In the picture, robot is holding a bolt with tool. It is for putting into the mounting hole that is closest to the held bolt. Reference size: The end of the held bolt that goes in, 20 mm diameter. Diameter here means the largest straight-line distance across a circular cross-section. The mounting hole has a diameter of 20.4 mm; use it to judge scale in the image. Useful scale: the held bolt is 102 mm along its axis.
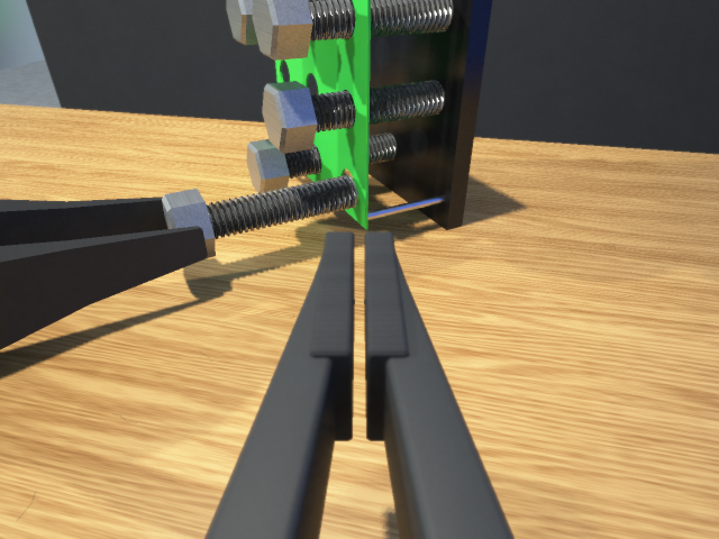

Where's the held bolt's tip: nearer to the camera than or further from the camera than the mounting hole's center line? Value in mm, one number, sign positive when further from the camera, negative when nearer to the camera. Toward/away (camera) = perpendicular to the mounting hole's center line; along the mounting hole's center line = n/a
-7.1

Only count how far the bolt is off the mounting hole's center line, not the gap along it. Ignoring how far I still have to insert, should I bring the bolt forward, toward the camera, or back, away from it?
I should bring it back.

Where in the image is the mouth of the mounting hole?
(348, 185)

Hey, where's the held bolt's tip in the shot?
(350, 191)

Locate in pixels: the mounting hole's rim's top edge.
(344, 168)

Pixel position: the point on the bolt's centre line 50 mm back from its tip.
(269, 208)

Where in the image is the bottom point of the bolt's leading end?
(354, 206)

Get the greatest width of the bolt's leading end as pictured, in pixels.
31 px

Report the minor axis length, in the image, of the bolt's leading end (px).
13 px

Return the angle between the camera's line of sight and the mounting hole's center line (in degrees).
66 deg

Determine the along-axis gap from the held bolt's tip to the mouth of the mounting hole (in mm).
2.0 mm

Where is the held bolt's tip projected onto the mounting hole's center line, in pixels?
(345, 186)

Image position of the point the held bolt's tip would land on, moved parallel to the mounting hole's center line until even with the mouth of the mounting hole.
(353, 190)
